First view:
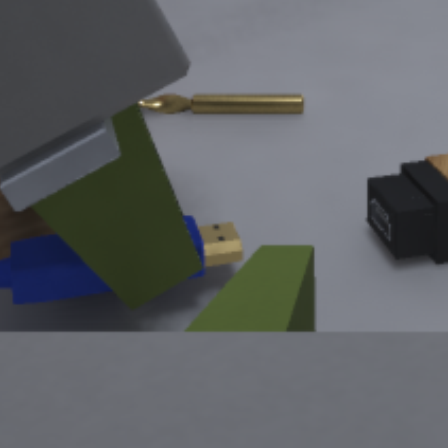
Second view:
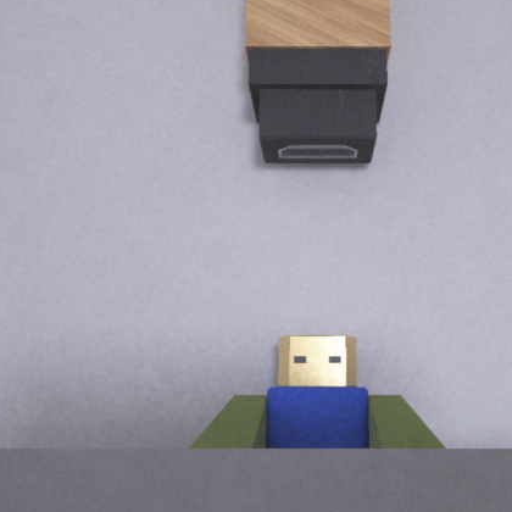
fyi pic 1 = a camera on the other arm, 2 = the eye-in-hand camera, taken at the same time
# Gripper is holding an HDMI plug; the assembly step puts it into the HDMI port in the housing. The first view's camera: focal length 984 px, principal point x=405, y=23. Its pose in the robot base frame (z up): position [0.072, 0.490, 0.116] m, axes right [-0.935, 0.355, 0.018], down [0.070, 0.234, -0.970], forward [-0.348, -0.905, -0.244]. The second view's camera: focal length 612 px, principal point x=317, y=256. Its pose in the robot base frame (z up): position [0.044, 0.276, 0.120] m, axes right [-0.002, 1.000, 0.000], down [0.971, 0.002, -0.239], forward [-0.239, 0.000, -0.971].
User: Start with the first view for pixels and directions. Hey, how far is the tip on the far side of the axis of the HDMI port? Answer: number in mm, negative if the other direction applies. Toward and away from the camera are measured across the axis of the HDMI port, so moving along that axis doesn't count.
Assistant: 0.0
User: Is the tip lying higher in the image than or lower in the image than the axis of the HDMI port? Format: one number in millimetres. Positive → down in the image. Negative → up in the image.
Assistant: 0.0
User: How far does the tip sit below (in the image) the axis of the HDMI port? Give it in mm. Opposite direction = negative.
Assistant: 0.0
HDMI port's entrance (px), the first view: x=380, y=217
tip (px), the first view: x=237, y=238
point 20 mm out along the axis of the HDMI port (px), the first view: x=302, y=229
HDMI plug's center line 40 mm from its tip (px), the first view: x=58, y=265
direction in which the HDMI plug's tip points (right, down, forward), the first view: [0.93, -0.07, 0.35]
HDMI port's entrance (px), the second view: x=317, y=151
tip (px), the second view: x=317, y=336
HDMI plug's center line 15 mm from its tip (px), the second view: x=317, y=422
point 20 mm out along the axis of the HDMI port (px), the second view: x=317, y=251
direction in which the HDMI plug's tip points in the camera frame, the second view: [0.00, -0.97, 0.24]
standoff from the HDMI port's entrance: 36.0 mm
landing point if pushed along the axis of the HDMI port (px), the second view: x=317, y=151
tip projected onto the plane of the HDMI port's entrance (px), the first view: x=380, y=217
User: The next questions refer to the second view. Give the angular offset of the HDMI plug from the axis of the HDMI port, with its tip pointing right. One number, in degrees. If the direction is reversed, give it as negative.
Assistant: 0
